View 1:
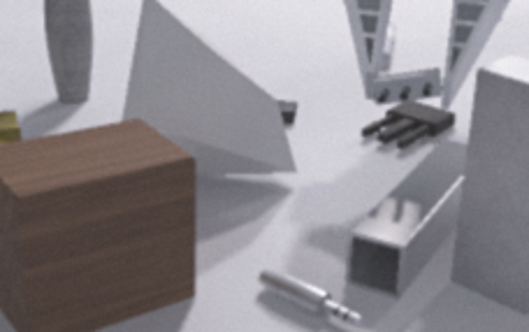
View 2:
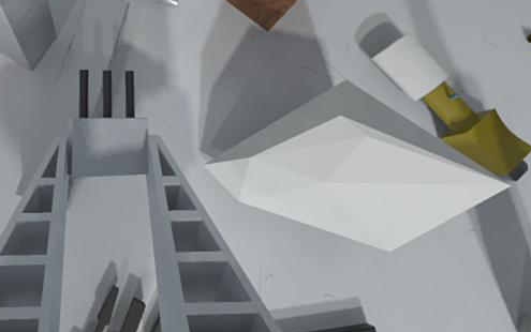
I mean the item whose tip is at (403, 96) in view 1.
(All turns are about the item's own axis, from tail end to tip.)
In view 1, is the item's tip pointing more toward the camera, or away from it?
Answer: Toward

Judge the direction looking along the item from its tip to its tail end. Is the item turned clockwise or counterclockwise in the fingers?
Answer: Counterclockwise
